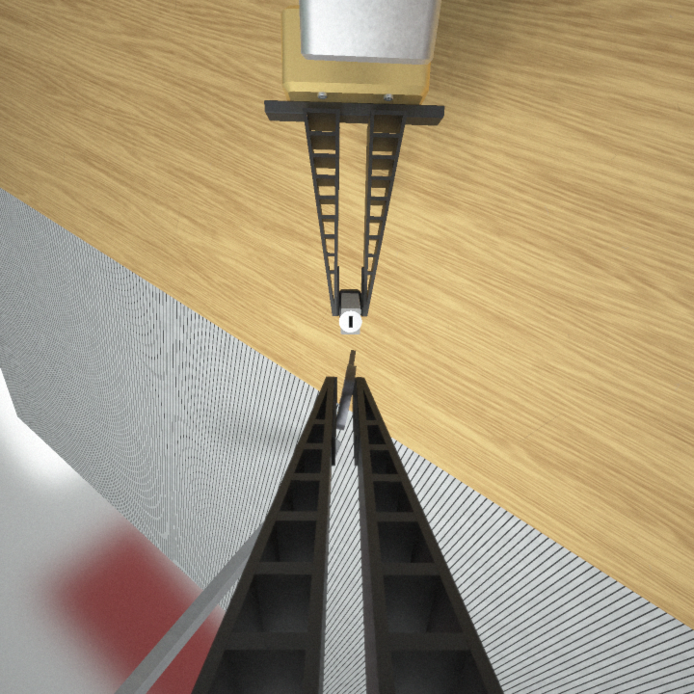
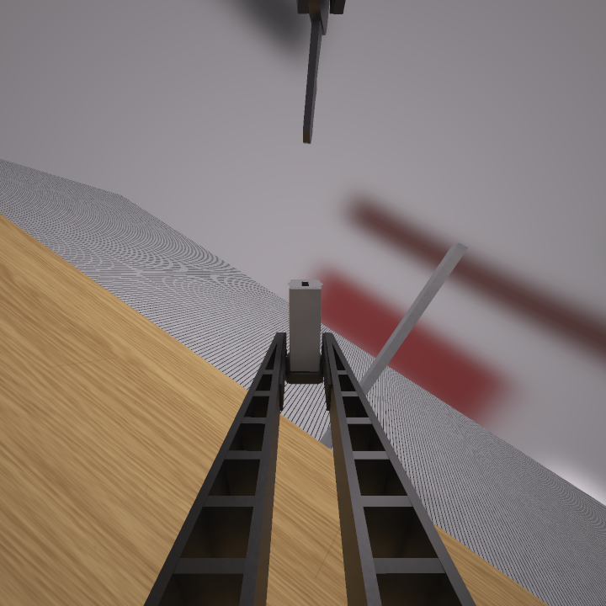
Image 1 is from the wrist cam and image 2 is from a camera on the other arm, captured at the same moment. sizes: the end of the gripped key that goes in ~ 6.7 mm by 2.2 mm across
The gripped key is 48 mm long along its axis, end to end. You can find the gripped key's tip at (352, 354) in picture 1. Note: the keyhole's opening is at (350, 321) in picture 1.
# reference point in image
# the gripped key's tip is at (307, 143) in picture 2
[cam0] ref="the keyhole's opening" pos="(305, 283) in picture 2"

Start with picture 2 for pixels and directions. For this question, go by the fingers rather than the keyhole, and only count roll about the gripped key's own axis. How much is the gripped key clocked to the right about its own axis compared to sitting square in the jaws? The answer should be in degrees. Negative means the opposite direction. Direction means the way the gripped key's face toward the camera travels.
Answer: -10

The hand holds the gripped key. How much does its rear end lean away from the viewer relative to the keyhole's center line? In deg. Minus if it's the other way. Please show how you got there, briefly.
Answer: If it were straight, the gripped key would be seen about 101° from end-on
It's seen about 97° from end-on
Its rear end leans 101 - 97 = 4° toward the viewer, so its leading end points away from the viewer
Final answer: -4

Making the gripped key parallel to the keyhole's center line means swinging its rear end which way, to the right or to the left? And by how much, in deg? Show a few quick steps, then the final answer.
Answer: Leading end at (307, 143)
30 mm back along its center line: (317, 24)
If it were straight, that would be at (308, 28)
The difference has a component of 8.9 px to the right
At about 3.5 px/mm, that's 8.9 / 3.5 = 2.5 mm
Its rear end leans asin(2.5 / 30) = 5° that way, so its leading end points to the left
Final answer: 5° left

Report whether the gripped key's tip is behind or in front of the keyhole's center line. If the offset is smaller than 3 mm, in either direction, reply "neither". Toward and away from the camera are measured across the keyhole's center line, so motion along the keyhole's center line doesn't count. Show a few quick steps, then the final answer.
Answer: Picture 2: leading end at (307, 143), keyhole at (305, 283)
Picture 1: leading end at (352, 354), keyhole at (350, 321)
Let g be the gap along the axis, d the offset away from picture 2's camera, and s the offset to the right in picture 2
s ≈ 0.1 mm
In picture 2 it looks 44.4 mm out along the axis: 0.98 g + 0.22 d = 44.4
In picture 1 it looks 14.6 mm out along the axis: 0.35 g + 0.93 d - 0.09 s = 14.6
Solving: g = 45.6 mm, d = -1.5 mm
Final answer: neither

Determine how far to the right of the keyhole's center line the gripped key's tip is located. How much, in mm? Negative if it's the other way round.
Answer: 0.1
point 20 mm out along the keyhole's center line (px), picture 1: (351, 335)
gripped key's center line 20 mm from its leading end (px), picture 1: (349, 373)
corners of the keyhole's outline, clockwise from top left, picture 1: (348, 315), (353, 315), (352, 327), (348, 327)
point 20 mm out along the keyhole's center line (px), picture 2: (305, 227)
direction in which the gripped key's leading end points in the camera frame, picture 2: [-0.09, 0.93, 0.35]
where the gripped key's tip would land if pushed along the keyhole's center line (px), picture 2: (305, 284)
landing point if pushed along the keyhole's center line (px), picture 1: (350, 319)

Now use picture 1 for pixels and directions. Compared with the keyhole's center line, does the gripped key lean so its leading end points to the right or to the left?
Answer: right

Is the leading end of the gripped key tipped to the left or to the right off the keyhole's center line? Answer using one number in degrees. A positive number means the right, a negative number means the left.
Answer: 4
